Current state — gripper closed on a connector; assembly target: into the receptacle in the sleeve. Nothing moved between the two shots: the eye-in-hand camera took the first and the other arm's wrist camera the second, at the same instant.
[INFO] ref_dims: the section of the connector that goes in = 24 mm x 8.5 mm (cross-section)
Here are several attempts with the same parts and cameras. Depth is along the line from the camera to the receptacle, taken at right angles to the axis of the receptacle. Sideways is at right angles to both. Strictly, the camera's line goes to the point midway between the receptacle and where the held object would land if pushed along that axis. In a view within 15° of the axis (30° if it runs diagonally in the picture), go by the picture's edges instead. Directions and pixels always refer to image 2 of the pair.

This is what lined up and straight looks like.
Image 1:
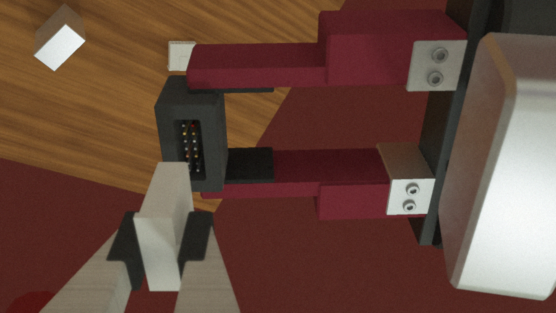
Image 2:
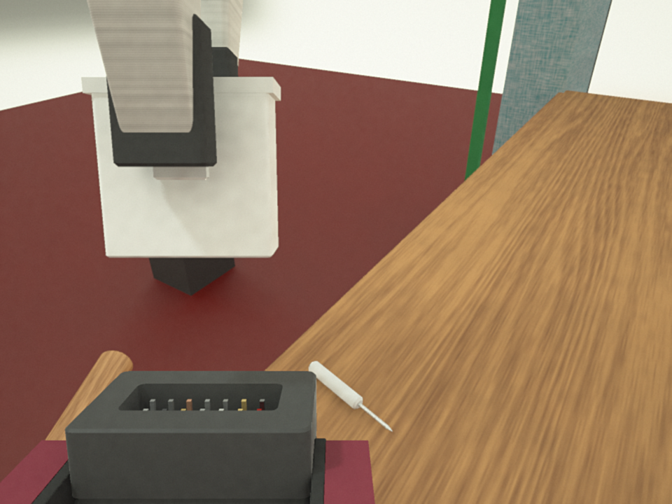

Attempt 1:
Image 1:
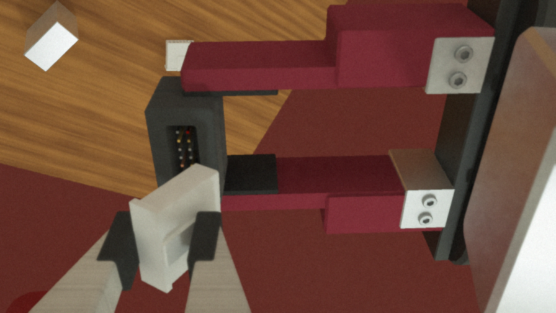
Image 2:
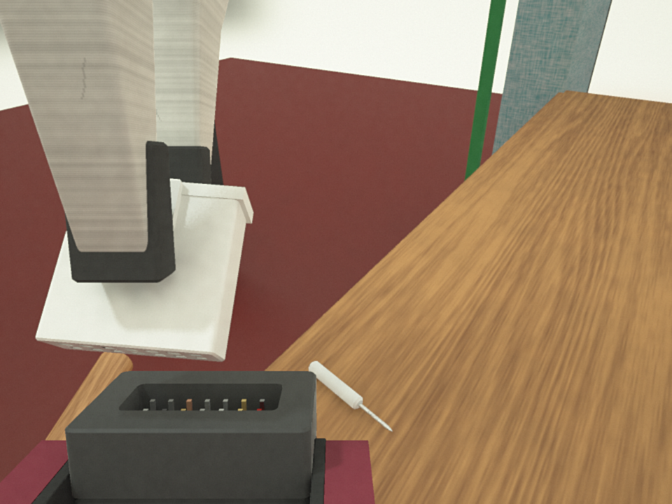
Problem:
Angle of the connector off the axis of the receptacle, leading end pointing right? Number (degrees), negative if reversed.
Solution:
-14
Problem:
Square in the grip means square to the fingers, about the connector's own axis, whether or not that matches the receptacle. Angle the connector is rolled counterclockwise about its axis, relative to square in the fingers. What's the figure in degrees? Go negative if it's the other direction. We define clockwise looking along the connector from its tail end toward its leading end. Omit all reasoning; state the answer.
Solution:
-1
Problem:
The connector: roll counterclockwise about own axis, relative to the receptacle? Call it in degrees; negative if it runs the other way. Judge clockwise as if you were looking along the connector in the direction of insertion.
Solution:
0

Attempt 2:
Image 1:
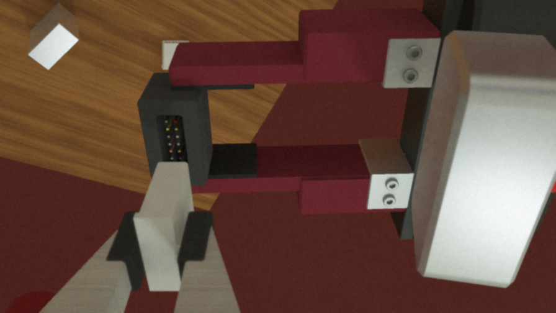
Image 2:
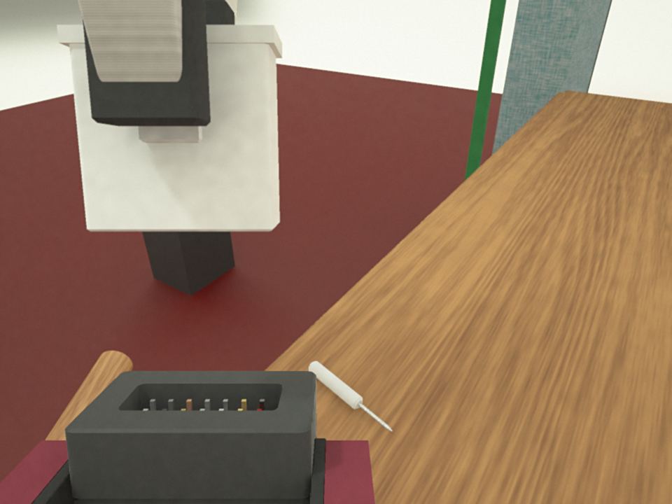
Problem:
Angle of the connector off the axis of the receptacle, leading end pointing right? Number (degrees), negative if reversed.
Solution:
0
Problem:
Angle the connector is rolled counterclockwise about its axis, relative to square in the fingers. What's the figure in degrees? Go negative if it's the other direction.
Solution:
0
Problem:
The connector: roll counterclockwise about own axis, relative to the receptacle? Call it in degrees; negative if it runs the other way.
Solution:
0

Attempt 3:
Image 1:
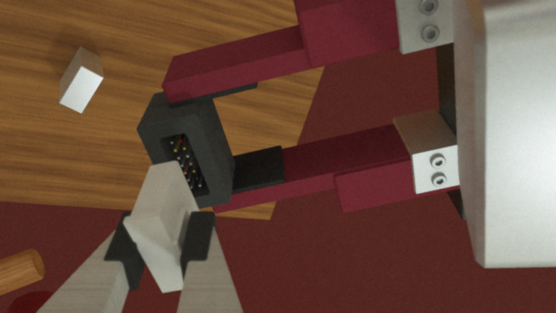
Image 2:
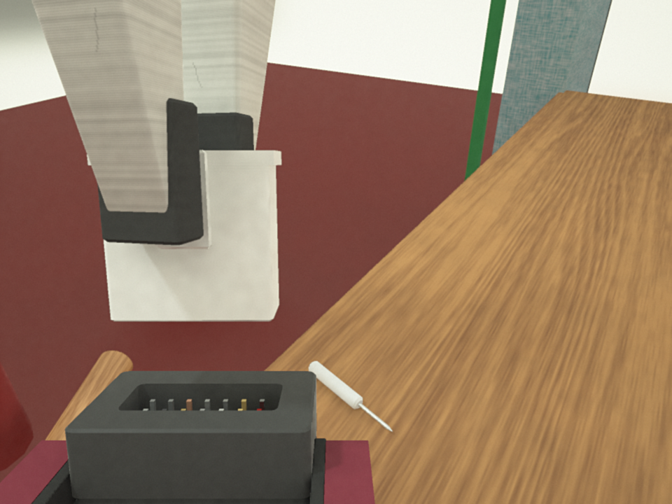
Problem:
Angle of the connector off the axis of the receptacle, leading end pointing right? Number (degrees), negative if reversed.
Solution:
0
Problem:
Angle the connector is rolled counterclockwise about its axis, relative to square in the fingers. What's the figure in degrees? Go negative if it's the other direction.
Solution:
14
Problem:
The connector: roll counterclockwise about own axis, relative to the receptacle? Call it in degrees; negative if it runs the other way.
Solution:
0
